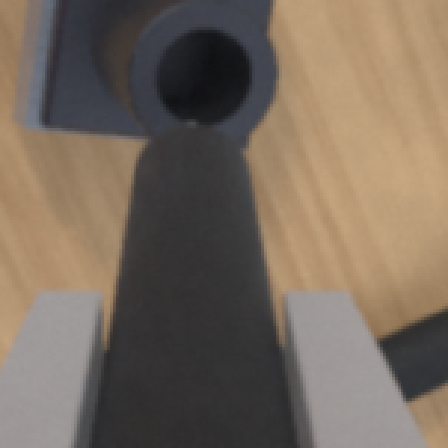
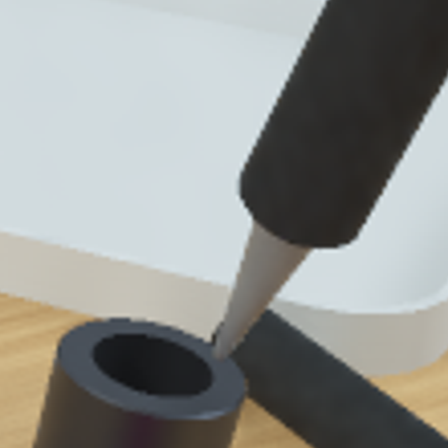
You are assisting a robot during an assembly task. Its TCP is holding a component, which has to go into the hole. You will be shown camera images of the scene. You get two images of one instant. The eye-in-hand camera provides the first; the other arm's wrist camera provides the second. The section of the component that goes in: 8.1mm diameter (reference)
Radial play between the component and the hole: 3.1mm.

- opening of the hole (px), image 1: (204, 77)
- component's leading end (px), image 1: (191, 127)
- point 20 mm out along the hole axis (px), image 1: (247, 103)
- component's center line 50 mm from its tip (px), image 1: (192, 272)
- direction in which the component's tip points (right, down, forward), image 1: [0.03, -0.24, 0.97]
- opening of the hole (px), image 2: (152, 365)
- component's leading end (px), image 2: (219, 355)
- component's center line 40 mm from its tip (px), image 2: (365, 80)
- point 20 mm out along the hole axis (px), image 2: (194, 210)
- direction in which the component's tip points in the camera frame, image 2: [-0.25, 0.67, 0.70]
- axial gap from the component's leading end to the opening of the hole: 3.4 mm
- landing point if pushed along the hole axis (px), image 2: (211, 380)
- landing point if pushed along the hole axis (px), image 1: (185, 122)
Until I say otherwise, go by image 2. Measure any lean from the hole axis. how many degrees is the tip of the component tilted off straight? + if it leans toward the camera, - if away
-12°
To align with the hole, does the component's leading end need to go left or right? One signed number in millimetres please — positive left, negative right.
7.0
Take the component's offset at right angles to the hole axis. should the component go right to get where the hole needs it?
no
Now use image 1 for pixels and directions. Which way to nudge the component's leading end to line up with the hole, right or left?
right
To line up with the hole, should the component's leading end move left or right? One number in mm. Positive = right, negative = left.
2.8
